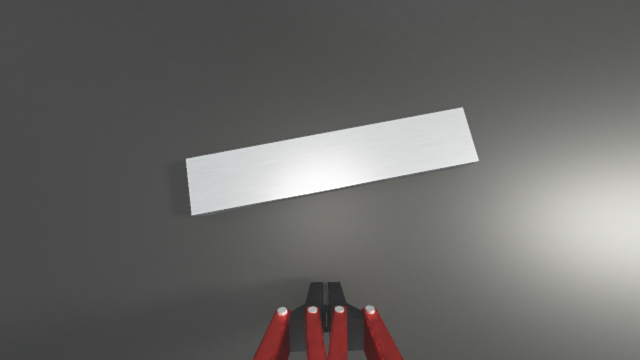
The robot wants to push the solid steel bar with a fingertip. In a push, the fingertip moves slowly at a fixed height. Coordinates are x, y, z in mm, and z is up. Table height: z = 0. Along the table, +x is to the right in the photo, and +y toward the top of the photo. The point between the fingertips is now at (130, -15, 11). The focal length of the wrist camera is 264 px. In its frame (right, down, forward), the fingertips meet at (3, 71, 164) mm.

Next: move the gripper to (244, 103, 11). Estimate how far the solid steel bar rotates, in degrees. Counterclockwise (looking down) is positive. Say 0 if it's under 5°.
14

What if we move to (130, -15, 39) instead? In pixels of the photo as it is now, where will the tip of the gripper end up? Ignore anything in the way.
(325, 308)

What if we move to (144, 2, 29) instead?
(350, 271)
